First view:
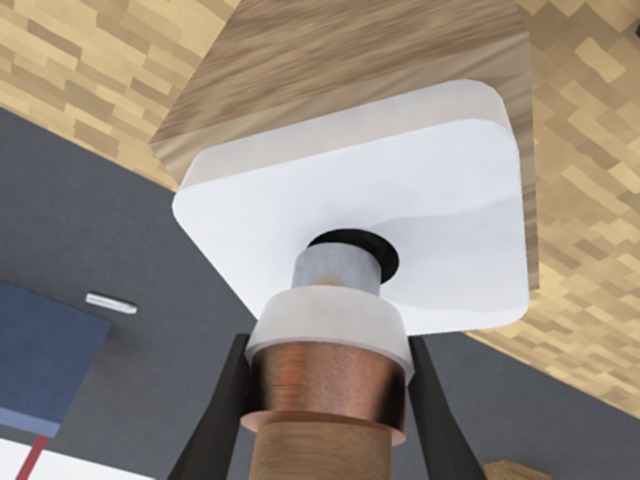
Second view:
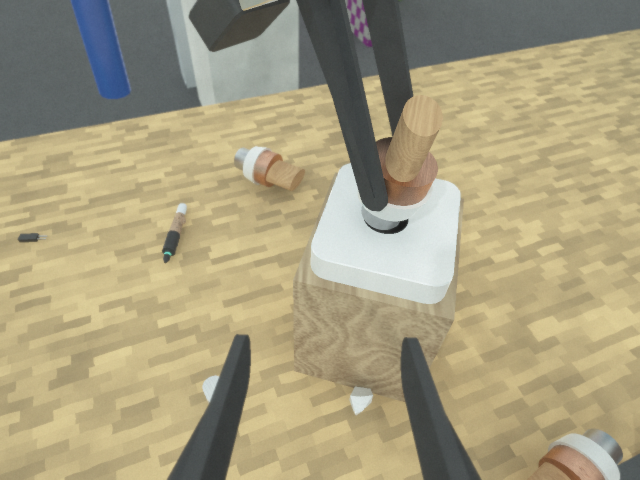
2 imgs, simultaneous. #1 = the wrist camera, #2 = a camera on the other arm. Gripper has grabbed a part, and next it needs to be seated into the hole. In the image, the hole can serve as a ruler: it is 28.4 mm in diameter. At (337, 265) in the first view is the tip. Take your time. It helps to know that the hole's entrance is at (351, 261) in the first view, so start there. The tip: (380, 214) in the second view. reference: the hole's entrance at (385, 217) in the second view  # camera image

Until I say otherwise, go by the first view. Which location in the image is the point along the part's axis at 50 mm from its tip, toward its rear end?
(320, 453)
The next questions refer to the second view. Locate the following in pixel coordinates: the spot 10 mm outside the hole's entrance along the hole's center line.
(388, 205)
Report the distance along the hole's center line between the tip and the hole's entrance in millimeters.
3.9 mm
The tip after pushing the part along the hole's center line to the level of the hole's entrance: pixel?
(379, 219)
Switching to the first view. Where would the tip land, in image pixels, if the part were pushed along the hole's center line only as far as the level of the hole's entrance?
(338, 255)
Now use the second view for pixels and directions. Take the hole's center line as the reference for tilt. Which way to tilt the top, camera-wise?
Away from the camera.
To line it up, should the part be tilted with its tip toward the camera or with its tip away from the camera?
Tilt it 3° with its tip toward the camera.
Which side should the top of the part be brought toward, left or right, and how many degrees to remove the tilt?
Left, 8°
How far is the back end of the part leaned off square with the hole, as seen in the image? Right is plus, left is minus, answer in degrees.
8°
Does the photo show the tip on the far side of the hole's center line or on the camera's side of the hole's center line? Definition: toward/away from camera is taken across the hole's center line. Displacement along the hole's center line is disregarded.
Camera's side
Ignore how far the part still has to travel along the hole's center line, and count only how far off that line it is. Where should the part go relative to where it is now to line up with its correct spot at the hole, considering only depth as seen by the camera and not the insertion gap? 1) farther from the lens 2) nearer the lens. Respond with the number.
1
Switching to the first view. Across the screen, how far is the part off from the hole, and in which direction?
3.9 mm to the left
